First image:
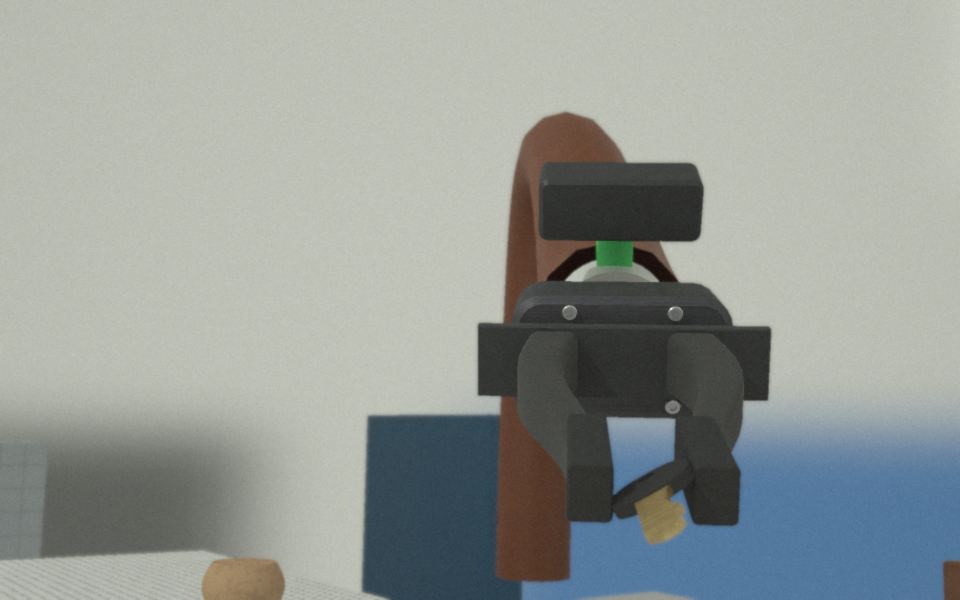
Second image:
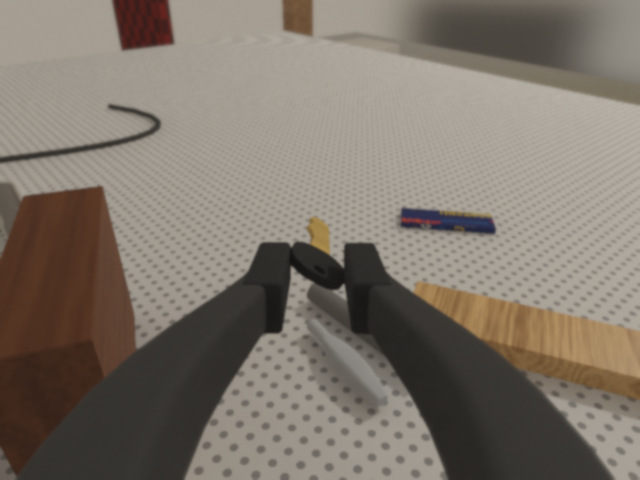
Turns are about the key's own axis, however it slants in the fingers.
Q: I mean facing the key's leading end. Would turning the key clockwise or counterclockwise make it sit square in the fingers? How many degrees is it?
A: clockwise, 31 deg

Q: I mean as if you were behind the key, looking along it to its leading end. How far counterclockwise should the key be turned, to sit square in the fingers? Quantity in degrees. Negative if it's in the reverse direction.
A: 31

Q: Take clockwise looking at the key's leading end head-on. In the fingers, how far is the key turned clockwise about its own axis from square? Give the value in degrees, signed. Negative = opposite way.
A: -31
